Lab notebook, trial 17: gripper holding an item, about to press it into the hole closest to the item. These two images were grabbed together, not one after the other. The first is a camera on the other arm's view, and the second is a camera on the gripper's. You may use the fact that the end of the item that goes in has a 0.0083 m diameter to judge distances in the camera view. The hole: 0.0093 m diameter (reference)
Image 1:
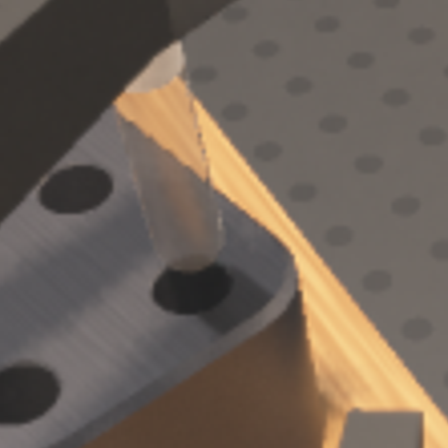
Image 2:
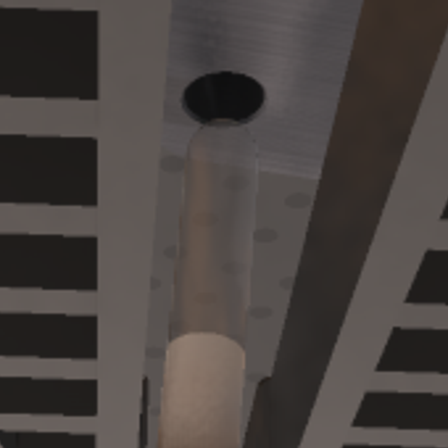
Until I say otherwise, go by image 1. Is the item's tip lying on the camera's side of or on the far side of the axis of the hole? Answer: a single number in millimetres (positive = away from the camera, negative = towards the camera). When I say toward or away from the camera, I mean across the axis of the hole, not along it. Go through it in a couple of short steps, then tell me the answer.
Image 1: tip at [193, 258], hole at [191, 284]
Image 2: tip at [224, 129], hole at [224, 100]
Let g be the gap along the axis, d the offset away from image 1's camera, and s the offset to the right in image 1
s ≈ 1.0 mm
In image 1 it looks 2.8 mm out along the axis: 0.72 g + 0.69 d = 2.8
In image 2 it looks 0.1 mm across the axis (right is positive): 0.73 d - 0.69 s = 0.1
Solving: g = 2.9 mm, d = 1.1 mm
So: 1.1
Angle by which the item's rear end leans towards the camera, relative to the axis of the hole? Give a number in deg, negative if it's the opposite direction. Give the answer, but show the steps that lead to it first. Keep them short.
Tip at [193, 258]
20 mm back along its center line: [162, 139]
If it were straight, that would be at [163, 127]
The difference has a component of 11.4 px towards the camera
At about 5.89 px/mm, that's 11.4 / 5.89 = 1.9 mm
Its rear end leans asin(1.9 / 20) = 5° that way, so its tip points away from the camera
So: 5
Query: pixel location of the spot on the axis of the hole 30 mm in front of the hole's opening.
[144, 83]
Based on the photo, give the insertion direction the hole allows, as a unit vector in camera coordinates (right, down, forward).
[0.04, 0.67, 0.75]
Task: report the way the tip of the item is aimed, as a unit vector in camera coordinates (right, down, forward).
[0.03, 0.59, 0.81]
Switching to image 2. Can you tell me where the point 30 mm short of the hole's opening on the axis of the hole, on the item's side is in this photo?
[221, 328]
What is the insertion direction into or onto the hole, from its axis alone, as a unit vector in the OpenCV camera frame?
[0.04, -0.93, 0.37]
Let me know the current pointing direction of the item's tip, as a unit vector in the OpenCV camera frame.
[0.10, -0.89, 0.44]
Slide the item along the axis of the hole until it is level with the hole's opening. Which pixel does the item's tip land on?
[224, 107]
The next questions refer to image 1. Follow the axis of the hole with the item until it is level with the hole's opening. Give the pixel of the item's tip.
[197, 277]
